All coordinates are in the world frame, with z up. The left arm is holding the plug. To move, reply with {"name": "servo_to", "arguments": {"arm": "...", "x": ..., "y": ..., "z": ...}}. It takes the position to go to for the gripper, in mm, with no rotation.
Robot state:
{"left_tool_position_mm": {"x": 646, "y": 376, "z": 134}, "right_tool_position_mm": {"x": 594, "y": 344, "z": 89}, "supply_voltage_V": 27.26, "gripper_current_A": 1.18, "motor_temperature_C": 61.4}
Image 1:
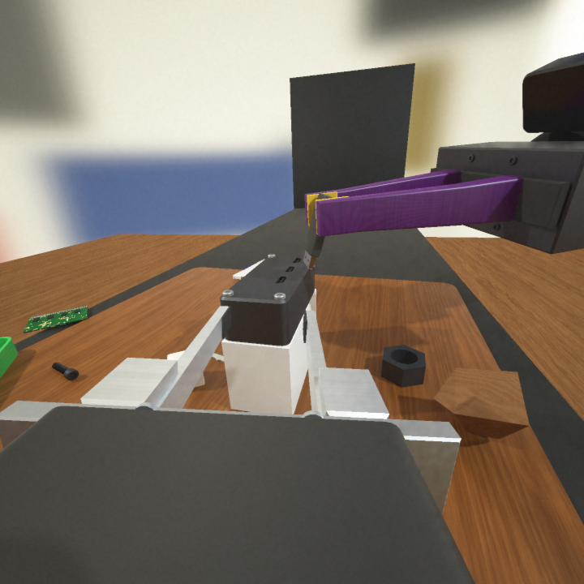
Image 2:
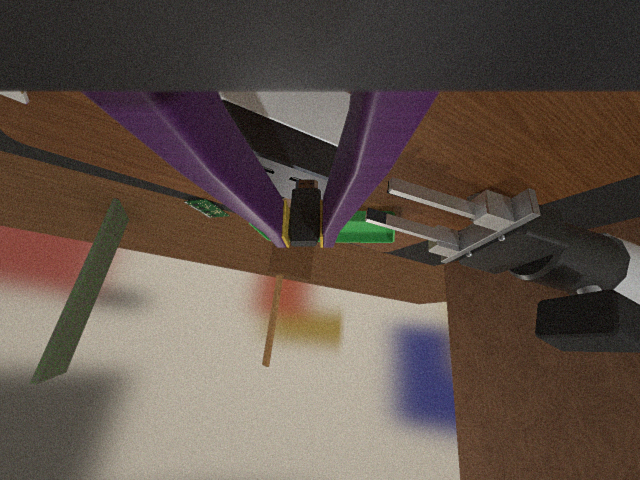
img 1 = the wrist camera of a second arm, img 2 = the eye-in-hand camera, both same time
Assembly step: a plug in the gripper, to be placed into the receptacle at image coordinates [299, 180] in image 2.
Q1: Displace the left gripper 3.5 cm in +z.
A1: {"name": "servo_to", "arguments": {"arm": "left", "x": 646, "y": 376, "z": 169}}
